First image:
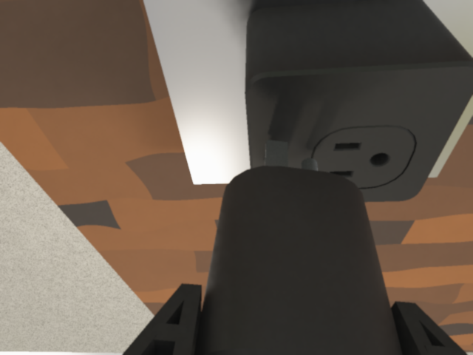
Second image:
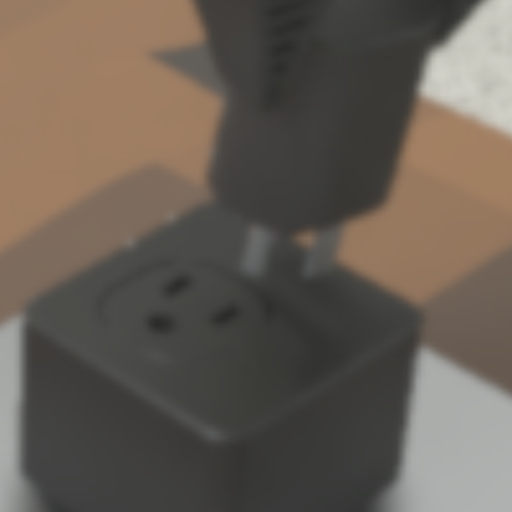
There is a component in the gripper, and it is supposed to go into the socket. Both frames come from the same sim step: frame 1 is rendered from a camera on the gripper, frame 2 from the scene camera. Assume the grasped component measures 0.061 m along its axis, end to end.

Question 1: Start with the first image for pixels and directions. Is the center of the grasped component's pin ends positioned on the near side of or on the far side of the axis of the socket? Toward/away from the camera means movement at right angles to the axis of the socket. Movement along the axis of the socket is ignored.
near side
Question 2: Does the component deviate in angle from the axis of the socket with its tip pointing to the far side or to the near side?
far side
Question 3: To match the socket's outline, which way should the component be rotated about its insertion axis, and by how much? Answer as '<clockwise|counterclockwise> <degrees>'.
counterclockwise 8
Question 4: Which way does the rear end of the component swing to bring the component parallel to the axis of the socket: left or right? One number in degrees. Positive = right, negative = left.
2
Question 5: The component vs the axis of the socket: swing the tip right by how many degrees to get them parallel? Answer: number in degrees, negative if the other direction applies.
-2
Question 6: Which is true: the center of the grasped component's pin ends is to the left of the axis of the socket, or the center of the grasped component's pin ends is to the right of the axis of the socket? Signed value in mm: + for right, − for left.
-20.8
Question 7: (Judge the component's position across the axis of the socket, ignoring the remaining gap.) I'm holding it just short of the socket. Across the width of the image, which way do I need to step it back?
To the right.
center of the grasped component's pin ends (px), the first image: (290, 160)
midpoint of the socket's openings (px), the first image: (360, 160)
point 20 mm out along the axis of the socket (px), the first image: (376, 212)
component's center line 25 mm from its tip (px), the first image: (291, 224)
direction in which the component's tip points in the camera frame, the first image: [0.11, -0.67, 0.73]
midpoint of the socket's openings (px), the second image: (183, 310)
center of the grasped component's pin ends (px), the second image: (277, 262)
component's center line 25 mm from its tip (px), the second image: (304, 158)
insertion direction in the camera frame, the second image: [0.04, 0.83, 0.55]
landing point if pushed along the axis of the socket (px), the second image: (276, 272)
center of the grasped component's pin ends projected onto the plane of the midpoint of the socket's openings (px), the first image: (289, 154)
